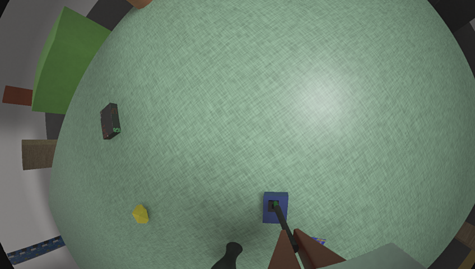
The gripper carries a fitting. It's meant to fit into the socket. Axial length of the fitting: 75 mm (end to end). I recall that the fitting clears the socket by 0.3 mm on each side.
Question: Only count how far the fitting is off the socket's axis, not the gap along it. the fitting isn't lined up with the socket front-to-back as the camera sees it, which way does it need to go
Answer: back, away from the camera
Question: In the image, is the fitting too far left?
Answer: No
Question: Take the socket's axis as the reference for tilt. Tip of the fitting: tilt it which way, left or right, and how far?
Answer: 11° to the right
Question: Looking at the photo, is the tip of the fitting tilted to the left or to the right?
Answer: To the left.
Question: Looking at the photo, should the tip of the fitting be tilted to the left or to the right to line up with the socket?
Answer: To the right.
